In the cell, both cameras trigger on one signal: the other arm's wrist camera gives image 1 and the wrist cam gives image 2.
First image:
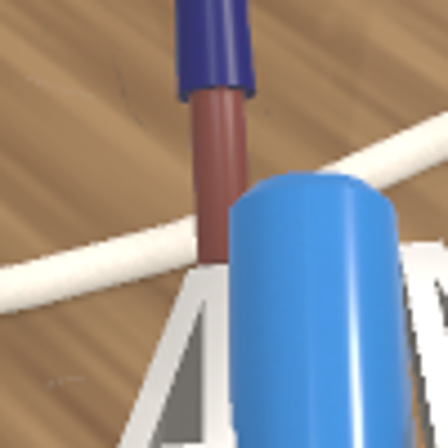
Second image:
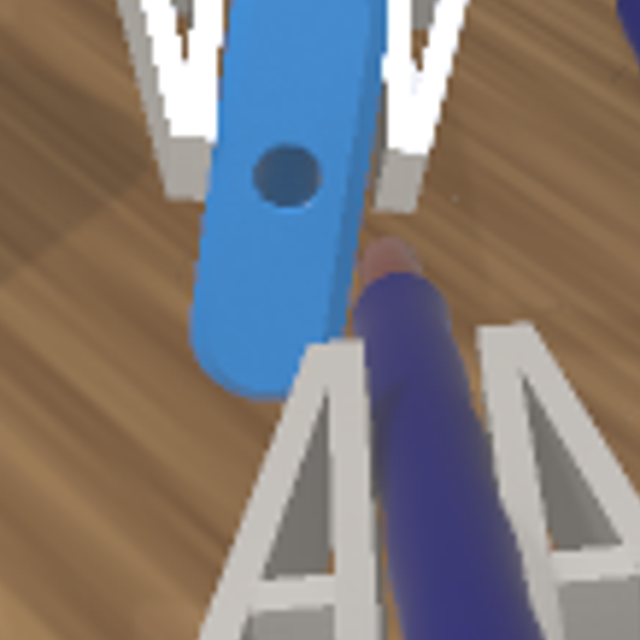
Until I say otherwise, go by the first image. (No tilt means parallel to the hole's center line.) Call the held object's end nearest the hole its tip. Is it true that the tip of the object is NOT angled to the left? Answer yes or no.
yes

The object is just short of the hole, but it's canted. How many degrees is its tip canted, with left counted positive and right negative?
-2°

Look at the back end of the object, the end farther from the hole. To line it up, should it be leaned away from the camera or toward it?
Away

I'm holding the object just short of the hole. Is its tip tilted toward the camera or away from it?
Away from the camera.

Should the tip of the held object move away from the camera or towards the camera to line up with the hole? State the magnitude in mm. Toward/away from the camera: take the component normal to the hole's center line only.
7.2 mm towards

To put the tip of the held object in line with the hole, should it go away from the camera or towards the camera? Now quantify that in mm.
7.2 mm towards

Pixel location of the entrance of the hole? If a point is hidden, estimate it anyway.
(324, 246)

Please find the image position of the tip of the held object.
(225, 265)

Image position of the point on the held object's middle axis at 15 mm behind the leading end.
(217, 106)

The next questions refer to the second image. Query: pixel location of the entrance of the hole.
(288, 178)

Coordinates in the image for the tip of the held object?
(389, 266)

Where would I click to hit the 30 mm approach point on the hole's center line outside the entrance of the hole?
(273, 331)

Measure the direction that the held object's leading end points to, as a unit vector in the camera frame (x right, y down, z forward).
[-0.05, -0.17, 0.98]

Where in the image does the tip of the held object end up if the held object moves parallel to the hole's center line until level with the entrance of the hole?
(388, 263)

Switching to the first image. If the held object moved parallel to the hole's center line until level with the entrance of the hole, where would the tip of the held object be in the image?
(226, 272)
